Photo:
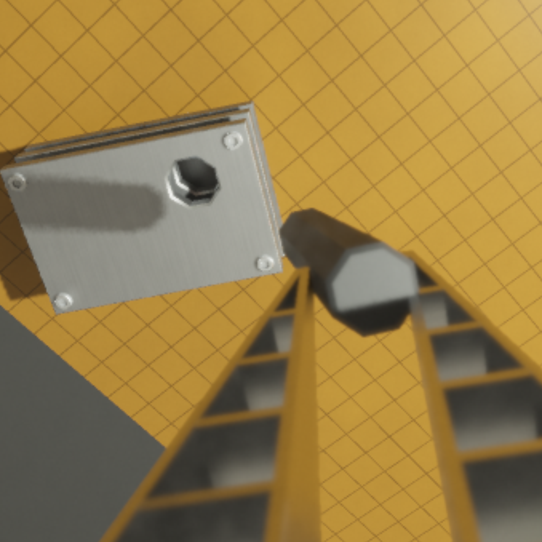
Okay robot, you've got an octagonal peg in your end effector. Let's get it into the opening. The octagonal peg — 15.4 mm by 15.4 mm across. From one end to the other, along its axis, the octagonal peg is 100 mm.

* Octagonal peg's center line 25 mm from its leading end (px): (317, 244)

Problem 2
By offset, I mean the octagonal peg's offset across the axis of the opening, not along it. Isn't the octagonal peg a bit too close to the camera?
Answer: Yes

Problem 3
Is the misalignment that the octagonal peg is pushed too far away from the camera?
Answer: No

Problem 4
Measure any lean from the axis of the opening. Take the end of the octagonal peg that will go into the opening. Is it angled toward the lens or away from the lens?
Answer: Away from the lens
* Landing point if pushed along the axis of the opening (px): (311, 160)
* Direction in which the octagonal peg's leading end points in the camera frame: [-0.17, -0.16, 0.97]

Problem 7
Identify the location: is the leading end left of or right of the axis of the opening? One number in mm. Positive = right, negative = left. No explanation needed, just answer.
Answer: +39.4

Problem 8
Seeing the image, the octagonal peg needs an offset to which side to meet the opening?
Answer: The left
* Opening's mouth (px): (193, 182)
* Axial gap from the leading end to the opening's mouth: 74.1 mm
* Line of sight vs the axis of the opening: 20°
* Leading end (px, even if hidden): (306, 236)

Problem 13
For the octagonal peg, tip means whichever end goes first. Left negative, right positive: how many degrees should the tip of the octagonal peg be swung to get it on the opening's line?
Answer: 3°

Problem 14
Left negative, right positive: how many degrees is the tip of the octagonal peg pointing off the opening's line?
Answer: -3°
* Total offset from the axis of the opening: 44.4 mm
